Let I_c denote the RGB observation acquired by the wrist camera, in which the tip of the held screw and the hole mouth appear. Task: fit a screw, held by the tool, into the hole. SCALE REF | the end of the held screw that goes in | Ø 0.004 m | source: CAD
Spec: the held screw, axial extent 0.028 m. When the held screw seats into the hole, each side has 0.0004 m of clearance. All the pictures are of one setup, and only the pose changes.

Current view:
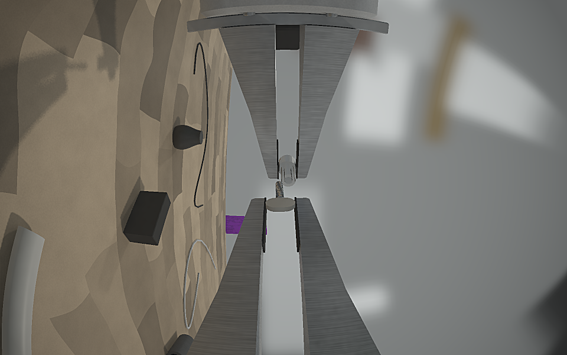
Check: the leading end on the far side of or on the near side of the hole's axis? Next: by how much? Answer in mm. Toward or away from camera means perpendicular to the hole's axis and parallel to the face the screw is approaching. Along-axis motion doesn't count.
4.0 mm to the near side
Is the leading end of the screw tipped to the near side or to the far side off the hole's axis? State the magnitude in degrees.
8° to the far side
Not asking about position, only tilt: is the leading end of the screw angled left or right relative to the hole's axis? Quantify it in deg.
2° left
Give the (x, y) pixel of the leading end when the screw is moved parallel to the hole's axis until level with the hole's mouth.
[279, 175]
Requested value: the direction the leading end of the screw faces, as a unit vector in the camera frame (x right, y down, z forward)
[-0.04, -0.37, 0.93]
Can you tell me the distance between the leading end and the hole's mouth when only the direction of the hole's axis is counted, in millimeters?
10.0

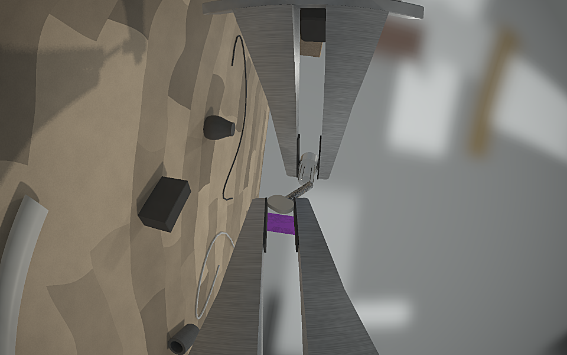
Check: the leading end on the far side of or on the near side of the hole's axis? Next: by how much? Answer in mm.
1.0 mm to the far side
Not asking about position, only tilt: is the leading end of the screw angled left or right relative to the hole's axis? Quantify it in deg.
32° right
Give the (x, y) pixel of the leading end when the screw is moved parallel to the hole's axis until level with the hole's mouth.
[311, 182]
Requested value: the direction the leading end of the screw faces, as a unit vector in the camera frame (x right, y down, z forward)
[0.67, -0.36, 0.64]
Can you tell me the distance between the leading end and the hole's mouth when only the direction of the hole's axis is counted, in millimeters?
2.4

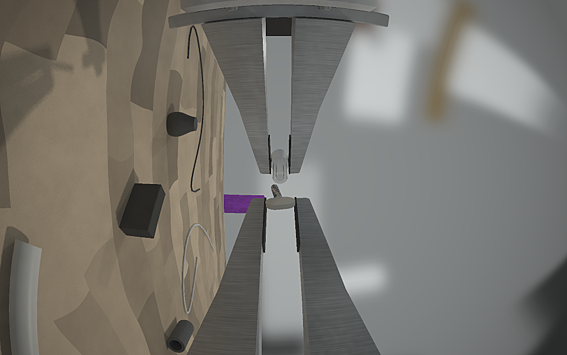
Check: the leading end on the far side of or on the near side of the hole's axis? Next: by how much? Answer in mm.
0.2 mm to the far side
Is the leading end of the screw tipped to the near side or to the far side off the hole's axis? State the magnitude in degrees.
20° to the far side
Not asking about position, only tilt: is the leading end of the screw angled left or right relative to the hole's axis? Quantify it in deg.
7° left
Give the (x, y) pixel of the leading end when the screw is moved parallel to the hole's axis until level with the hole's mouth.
[274, 178]
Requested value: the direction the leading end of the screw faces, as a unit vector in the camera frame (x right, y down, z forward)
[-0.15, -0.26, 0.95]
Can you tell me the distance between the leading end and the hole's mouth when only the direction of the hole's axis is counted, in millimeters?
8.7

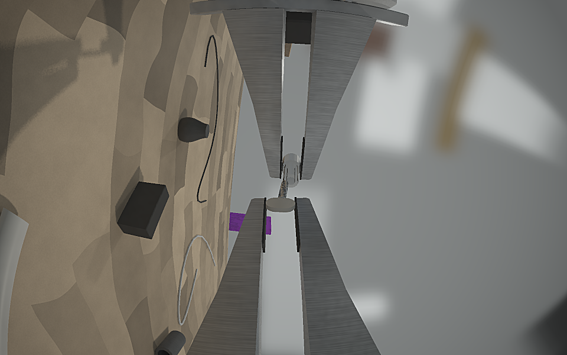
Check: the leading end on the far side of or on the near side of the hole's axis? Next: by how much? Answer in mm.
1.5 mm to the far side
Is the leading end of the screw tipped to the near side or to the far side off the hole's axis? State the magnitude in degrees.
6° to the far side
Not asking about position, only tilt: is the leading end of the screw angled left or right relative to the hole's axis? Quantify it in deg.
3° right
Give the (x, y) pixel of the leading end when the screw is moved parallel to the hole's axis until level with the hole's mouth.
[285, 183]
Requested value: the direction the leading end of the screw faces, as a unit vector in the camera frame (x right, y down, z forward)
[0.10, -0.40, 0.91]
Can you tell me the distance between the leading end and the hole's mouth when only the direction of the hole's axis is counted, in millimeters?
0.4

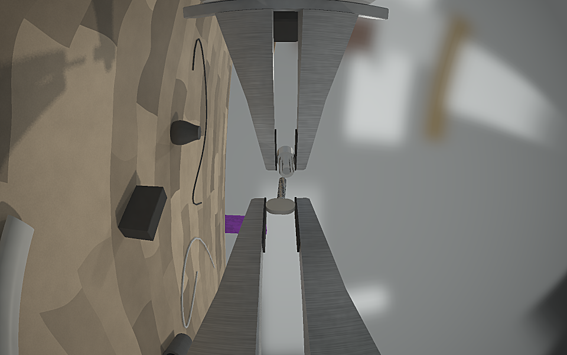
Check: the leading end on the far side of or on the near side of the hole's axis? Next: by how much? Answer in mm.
0.7 mm to the far side
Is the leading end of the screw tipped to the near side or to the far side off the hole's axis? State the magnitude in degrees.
0°
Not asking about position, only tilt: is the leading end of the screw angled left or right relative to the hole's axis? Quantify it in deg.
4° right
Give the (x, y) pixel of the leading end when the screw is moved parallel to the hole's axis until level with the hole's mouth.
[282, 172]
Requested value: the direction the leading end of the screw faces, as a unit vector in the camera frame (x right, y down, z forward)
[0.04, -0.50, 0.86]
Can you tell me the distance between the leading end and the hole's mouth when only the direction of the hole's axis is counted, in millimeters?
8.3

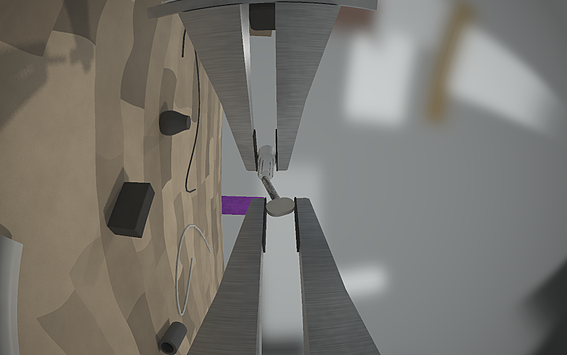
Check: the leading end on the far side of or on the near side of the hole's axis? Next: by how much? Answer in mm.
0.1 mm to the near side
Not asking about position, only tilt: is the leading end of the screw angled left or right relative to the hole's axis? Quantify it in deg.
21° left
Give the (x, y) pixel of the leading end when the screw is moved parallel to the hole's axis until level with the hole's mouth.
[264, 174]
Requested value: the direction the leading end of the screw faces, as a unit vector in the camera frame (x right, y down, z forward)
[-0.37, -0.55, 0.75]
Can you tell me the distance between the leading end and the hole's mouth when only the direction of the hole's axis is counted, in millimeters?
4.0

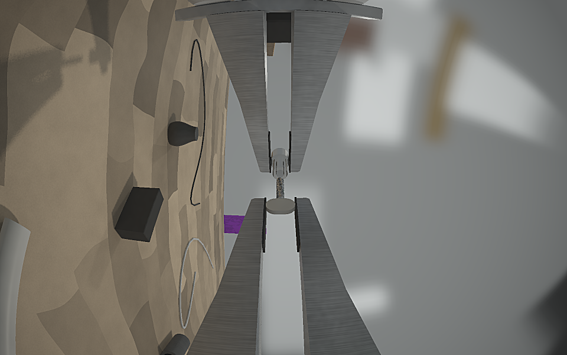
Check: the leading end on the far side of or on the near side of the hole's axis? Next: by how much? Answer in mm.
0.0 mm
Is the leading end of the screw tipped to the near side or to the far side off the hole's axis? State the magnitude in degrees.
0°
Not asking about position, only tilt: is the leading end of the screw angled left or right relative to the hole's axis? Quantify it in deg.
0°
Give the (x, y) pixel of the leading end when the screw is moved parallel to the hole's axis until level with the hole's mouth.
[280, 173]
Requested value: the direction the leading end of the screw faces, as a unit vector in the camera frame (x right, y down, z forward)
[-0.02, -0.50, 0.86]
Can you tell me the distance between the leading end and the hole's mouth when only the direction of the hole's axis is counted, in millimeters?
7.0
